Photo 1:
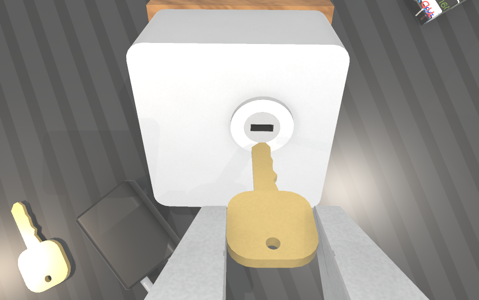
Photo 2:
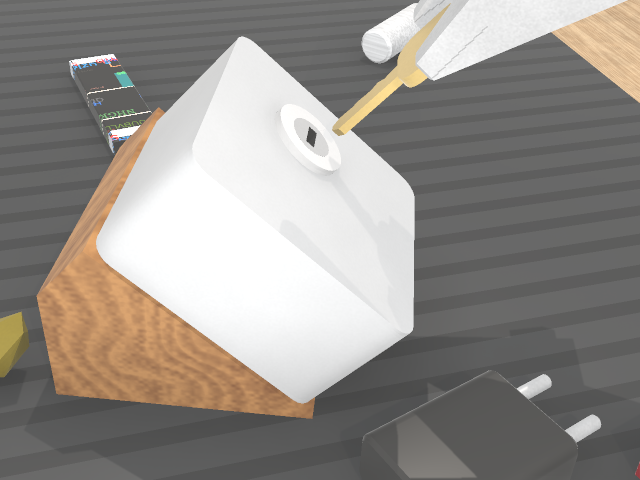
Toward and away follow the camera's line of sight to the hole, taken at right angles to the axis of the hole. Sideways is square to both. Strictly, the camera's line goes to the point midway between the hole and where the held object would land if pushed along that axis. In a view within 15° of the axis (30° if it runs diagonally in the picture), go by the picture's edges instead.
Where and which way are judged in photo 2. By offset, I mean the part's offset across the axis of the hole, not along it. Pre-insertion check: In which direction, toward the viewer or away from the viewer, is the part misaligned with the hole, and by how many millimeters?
Away from the viewer, 1.1 mm

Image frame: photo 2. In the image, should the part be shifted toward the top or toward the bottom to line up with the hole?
Toward the top

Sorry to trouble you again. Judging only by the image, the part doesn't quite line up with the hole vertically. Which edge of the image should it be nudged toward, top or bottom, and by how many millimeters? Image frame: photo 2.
Top, 3.4 mm

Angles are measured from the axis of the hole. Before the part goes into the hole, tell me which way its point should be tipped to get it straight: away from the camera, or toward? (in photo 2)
Away

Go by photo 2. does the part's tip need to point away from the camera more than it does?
yes
